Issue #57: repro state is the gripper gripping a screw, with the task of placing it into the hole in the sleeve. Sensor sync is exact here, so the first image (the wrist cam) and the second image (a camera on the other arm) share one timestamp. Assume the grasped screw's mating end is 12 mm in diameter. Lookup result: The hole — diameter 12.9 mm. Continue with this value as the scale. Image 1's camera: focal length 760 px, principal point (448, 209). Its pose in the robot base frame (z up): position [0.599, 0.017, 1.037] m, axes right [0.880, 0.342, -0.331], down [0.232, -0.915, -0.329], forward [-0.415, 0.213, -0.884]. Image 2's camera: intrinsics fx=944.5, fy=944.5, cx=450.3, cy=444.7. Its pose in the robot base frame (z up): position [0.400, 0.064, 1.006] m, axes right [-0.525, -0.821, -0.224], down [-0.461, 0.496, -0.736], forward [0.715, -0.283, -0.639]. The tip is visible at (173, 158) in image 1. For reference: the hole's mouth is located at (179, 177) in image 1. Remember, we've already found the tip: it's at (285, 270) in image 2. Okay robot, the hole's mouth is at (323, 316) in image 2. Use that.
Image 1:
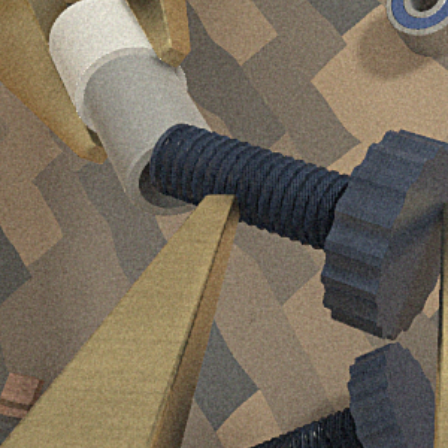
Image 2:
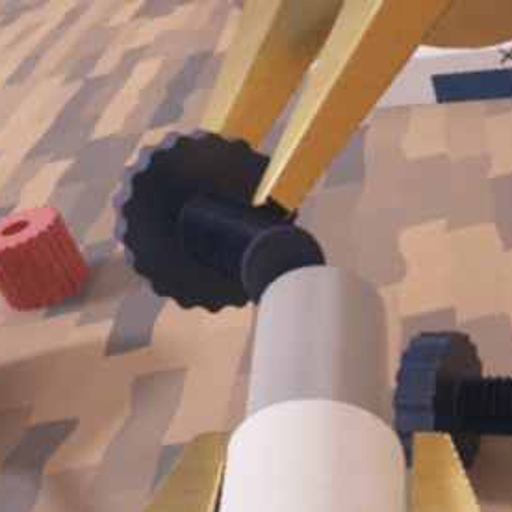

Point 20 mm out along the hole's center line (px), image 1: (223, 256)
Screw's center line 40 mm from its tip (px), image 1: (403, 236)
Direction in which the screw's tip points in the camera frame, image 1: [-0.91, -0.29, 0.28]
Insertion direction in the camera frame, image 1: [-0.53, -0.62, 0.58]
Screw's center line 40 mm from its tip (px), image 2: (206, 221)
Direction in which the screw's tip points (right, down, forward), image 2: [0.47, 0.36, -0.81]
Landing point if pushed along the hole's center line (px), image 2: (284, 286)
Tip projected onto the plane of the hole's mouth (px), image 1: (167, 146)

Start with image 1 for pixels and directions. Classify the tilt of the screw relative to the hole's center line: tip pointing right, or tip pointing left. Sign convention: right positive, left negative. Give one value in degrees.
-33

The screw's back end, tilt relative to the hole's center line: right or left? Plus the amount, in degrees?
Right, 33 degrees

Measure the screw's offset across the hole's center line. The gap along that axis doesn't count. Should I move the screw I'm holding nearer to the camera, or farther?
I should move it farther.

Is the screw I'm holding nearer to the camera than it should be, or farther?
It's nearer than it should be.
